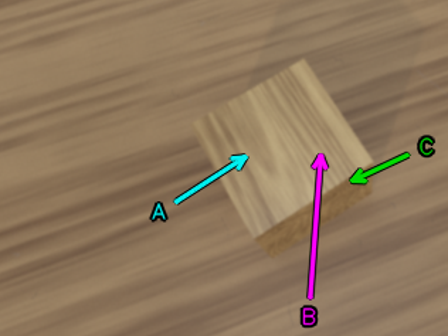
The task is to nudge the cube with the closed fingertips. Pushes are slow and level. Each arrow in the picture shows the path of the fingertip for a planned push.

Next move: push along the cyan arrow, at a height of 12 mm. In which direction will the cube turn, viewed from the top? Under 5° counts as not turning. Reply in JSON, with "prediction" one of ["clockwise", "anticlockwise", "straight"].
{"prediction": "clockwise"}
